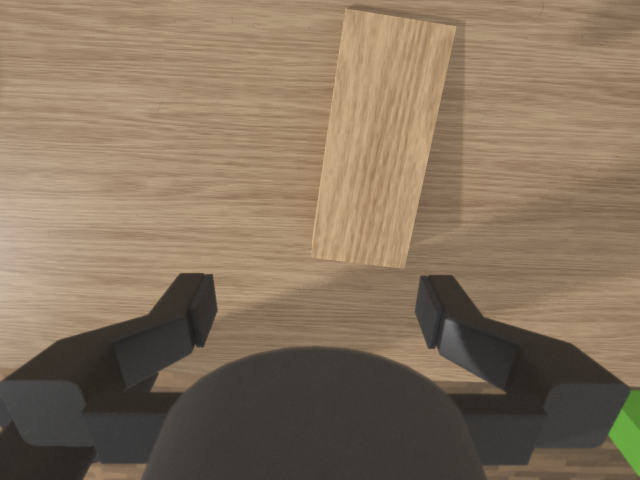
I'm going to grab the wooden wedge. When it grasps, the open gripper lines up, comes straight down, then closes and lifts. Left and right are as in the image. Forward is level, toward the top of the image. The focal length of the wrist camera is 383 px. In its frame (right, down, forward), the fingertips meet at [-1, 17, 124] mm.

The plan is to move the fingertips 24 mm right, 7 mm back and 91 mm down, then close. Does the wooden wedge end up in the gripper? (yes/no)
yes

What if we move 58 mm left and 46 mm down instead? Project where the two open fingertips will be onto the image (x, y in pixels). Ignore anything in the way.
[105, 230] and [257, 232]

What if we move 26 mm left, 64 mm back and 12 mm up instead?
[158, 454] and [333, 455]

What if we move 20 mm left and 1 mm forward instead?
[151, 288] and [354, 290]

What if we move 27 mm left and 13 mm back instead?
[141, 324] and [333, 326]

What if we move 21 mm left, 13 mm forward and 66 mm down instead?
[201, 187] and [342, 188]

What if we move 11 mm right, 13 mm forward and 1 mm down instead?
[246, 254] and [455, 256]

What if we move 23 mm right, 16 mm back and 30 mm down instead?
[293, 282] and [451, 284]

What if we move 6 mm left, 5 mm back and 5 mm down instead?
[204, 295] and [395, 297]
